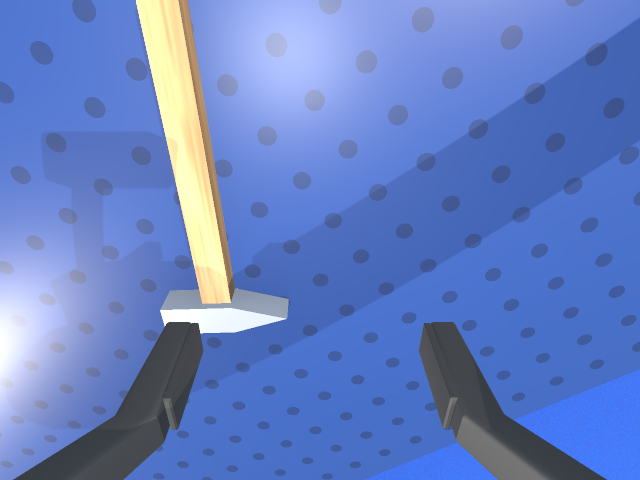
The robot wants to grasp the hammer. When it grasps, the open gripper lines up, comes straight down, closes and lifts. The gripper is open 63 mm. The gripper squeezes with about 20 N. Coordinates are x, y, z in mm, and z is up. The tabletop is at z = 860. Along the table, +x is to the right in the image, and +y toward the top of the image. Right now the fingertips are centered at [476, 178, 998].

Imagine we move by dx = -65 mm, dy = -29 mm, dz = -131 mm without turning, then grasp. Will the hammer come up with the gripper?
Yes.

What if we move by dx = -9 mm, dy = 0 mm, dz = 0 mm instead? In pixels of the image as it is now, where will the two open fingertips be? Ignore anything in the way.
[168, 336] and [388, 336]

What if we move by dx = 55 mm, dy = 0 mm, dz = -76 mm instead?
[363, 215] and [501, 216]

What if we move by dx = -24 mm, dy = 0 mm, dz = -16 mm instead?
[138, 300] and [334, 301]

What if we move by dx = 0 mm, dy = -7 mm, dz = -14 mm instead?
[215, 322] and [407, 322]
